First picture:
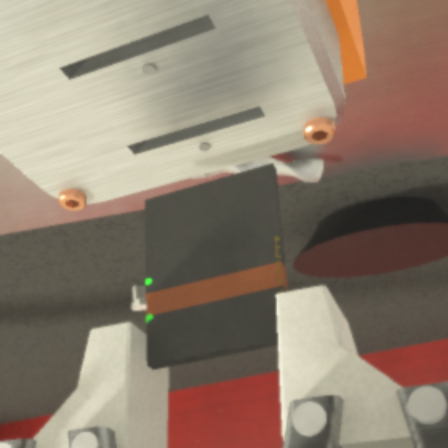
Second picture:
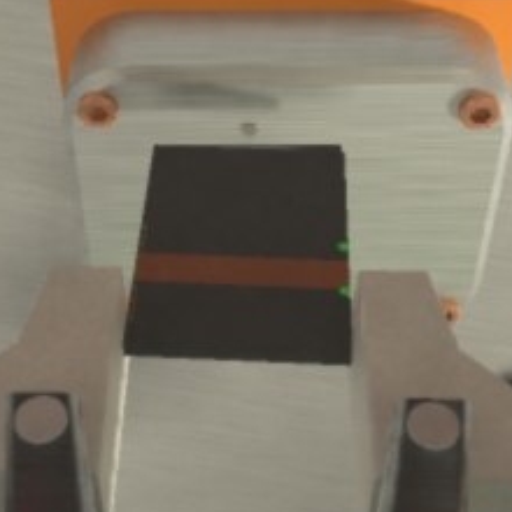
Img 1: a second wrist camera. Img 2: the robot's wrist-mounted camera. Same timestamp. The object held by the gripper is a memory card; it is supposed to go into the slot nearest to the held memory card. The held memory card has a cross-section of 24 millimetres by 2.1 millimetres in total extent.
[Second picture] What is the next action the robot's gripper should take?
Move the memory card 5.9 mm away from the viewer. Then slide it straight in.
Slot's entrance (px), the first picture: [194, 131]
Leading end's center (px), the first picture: [209, 184]
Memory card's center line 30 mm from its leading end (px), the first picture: [216, 343]
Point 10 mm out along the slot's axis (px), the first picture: [194, 181]
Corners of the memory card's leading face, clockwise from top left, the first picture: [144, 199], [272, 162], [276, 168], [150, 205]
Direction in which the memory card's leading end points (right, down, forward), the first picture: [-0.04, -0.93, 0.36]
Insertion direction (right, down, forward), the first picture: [-0.01, -0.93, 0.36]
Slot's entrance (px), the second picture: [249, 152]
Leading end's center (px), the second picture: [248, 153]
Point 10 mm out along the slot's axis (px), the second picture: [249, 204]
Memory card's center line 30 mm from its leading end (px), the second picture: [237, 340]
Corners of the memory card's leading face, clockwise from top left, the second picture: [153, 143], [345, 150], [343, 163], [154, 156]
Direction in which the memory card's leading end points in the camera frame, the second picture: [0.05, -0.67, 0.74]
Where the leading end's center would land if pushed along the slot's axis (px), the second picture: [249, 118]
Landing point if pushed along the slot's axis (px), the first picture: [208, 151]
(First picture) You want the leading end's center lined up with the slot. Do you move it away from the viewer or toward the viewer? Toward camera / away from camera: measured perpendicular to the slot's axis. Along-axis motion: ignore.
Toward
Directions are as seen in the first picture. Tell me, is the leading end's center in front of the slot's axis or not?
No
